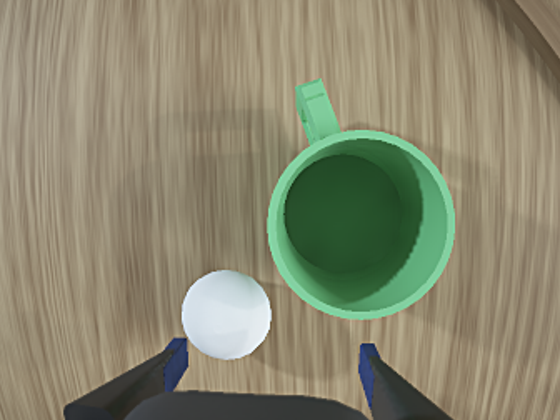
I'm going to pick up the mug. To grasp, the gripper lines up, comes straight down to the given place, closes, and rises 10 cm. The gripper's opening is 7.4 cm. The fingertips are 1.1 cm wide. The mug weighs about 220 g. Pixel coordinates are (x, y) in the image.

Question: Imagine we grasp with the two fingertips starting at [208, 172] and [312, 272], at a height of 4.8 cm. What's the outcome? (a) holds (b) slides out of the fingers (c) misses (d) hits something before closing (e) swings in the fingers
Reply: d
